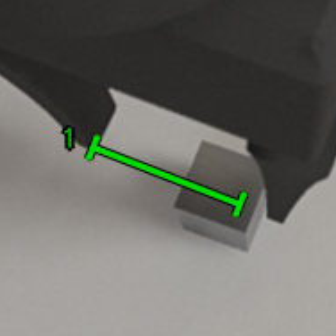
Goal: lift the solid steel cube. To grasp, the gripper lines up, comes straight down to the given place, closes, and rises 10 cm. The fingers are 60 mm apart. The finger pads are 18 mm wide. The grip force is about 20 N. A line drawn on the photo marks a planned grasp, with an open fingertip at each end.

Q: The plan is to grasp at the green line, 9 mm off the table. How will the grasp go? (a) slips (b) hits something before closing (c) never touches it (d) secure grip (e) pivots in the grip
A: b
